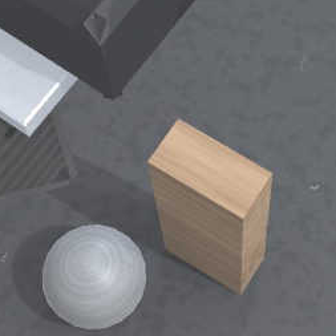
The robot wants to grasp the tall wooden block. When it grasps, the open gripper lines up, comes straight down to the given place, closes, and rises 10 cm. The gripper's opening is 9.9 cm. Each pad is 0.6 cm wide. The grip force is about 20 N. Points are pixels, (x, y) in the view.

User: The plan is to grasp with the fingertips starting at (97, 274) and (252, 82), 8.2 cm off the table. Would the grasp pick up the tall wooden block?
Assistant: Yes.
